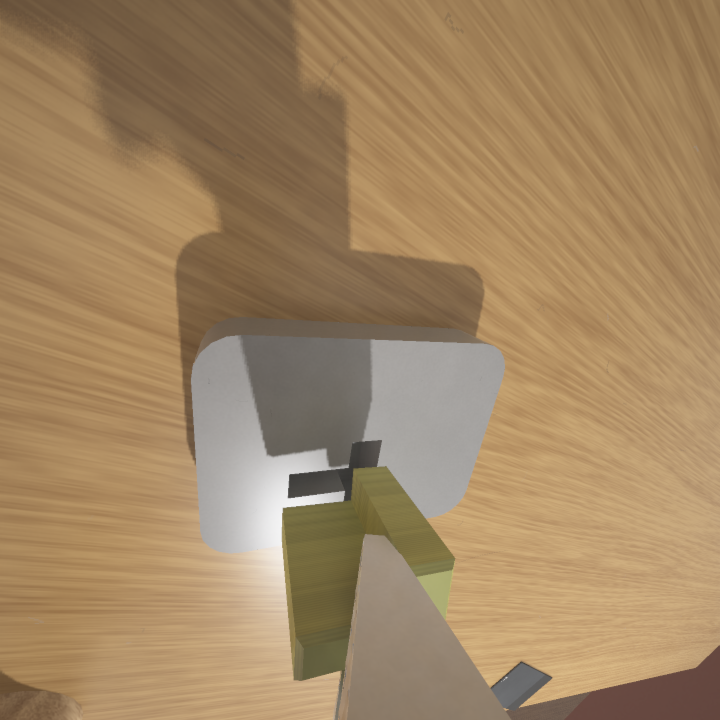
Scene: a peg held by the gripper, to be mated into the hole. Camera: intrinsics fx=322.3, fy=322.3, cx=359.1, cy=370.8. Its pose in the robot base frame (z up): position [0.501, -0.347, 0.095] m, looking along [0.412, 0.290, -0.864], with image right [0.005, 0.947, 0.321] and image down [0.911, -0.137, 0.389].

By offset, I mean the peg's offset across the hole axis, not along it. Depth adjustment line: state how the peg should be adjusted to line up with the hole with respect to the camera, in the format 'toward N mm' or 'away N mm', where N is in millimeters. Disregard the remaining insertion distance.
away 1.1 mm
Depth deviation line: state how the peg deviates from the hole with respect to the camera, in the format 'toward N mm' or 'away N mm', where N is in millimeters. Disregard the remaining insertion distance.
toward 1.1 mm
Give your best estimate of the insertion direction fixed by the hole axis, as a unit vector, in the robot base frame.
[0.00, 0.00, -1.00]
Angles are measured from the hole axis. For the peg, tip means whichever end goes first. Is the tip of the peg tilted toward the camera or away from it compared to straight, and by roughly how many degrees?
Away from the camera, 11°
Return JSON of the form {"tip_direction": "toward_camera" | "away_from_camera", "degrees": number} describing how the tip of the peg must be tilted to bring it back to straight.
{"tip_direction": "toward_camera", "degrees": 11}
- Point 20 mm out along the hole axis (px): (353, 533)
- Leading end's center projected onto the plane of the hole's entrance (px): (323, 482)
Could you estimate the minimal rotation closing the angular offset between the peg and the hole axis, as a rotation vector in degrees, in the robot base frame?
[-2, 11, 0]
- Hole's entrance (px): (333, 481)
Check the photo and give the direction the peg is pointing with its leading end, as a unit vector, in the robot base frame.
[0.19, 0.03, -0.98]
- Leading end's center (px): (333, 513)
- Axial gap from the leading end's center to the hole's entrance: 12.7 mm
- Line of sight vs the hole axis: 44 degrees
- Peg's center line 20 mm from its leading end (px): (352, 570)
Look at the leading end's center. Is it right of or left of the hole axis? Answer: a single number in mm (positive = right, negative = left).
-3.3
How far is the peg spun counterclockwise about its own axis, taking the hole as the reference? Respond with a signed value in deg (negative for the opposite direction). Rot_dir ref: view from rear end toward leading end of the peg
0
